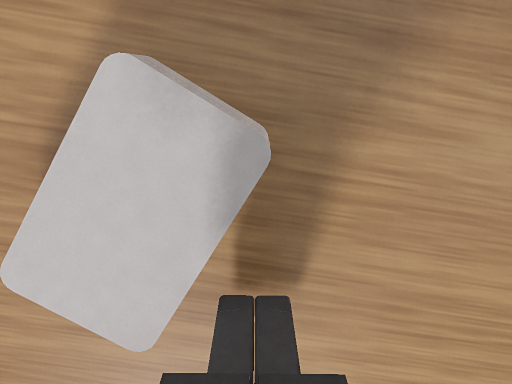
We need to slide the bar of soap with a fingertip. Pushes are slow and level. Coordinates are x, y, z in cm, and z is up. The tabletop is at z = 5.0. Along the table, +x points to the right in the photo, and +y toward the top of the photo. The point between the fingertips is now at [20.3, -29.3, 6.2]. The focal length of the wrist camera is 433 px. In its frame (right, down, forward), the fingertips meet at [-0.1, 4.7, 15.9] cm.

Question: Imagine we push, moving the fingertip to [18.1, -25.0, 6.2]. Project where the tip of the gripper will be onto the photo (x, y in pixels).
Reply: [188, 207]

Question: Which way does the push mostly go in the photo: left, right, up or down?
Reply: up

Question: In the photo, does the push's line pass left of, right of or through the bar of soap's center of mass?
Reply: Right of it

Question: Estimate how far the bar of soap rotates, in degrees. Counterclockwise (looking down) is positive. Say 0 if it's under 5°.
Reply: 19
